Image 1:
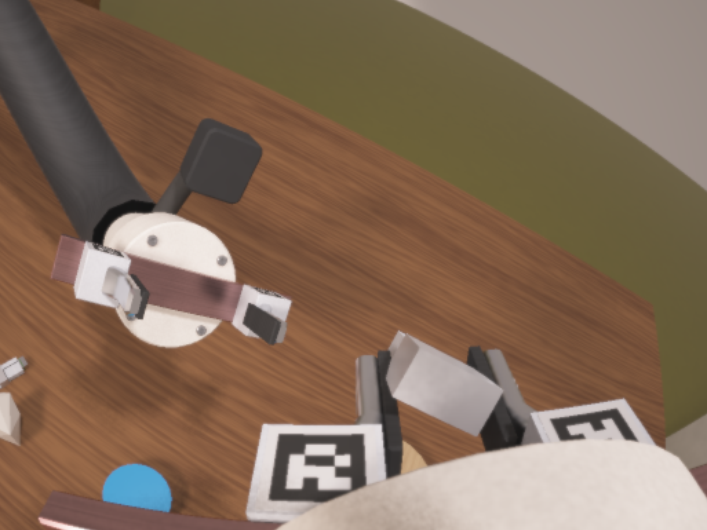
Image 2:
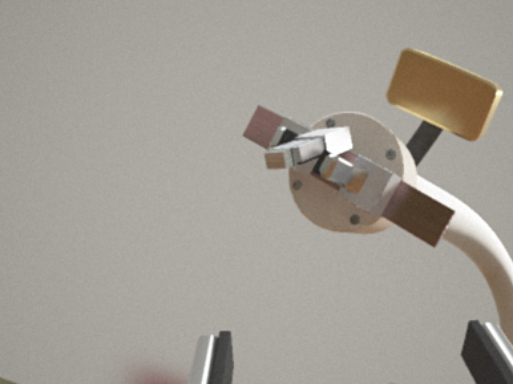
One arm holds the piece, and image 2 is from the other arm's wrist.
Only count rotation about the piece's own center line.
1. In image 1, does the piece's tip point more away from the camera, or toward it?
away
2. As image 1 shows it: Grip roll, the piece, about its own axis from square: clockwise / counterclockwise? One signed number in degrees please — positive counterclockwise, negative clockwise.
-30
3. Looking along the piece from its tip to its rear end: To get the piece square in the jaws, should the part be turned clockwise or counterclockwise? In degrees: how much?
clockwise, 30°
